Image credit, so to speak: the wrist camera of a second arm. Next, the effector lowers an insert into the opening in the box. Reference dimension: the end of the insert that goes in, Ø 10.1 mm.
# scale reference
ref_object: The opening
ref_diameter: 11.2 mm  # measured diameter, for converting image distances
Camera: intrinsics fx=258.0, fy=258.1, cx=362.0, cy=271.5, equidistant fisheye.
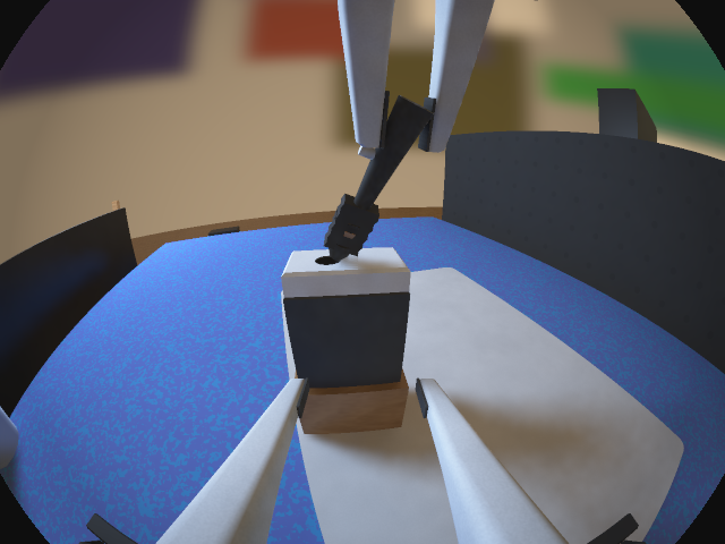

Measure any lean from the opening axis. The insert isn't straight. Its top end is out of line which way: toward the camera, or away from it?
toward
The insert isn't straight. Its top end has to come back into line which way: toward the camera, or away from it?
away
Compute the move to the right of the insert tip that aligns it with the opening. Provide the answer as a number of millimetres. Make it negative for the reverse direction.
-3.9
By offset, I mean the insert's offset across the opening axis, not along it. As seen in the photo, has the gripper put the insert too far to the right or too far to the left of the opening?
It has put it too far to the right.
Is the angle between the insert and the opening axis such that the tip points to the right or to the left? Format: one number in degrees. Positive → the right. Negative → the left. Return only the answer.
-21
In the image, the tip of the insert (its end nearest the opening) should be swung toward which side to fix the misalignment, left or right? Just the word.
right
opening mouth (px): [327, 260]
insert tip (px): [336, 255]
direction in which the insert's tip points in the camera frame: [-0.40, 0.64, 0.65]
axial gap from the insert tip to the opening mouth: 1.8 mm
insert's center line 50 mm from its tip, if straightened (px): [333, 144]
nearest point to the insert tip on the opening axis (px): [327, 256]
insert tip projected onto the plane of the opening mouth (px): [336, 259]
